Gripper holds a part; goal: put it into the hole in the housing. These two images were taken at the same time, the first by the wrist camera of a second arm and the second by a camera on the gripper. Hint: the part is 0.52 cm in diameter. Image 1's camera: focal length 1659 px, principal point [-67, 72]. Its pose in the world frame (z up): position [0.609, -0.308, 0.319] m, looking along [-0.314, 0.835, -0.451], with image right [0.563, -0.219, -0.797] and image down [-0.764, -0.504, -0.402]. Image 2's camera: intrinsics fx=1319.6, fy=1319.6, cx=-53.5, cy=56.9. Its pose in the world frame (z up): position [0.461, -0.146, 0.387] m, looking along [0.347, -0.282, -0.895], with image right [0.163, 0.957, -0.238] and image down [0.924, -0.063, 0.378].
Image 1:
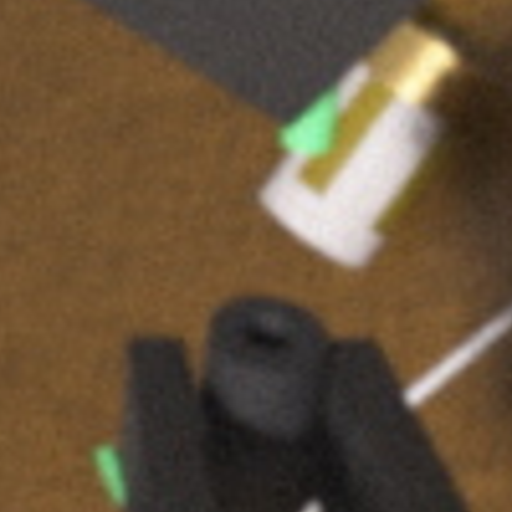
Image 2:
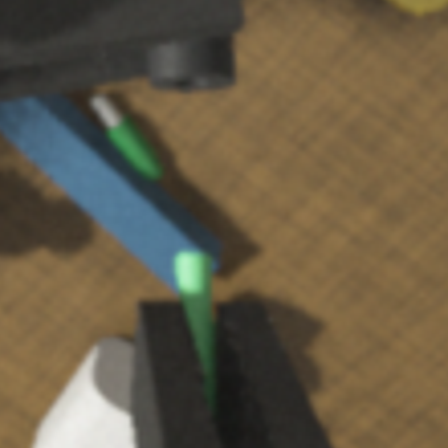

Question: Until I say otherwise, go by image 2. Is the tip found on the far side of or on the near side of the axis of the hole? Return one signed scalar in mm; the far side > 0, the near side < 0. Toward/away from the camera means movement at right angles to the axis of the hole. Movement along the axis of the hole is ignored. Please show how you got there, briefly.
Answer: Image 2: tip at [194, 256], hole at [192, 84]
Image 1: tip at [307, 139], hole at [267, 332]
Let g be the gap along the axis, d the offset away from image 2's camera, and s the offset to the right in image 2
s ≈ -0.8 mm
In image 2 it looks 27.3 mm out along the axis: 0.98 g + 0.2 d = 27.3
In image 1 it looks 1.3 mm across the axis (right is positive): 0.93 d - 0.37 s = 1.3
Solving: g = 27.6 mm, d = 1.1 mm
Answer: 1.1
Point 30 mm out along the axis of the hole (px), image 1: [298, 118]
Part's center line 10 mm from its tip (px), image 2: [196, 320]
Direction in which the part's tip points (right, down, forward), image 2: [0.01, -0.97, 0.22]
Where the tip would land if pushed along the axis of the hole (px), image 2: [187, 85]
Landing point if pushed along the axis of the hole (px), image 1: [278, 335]
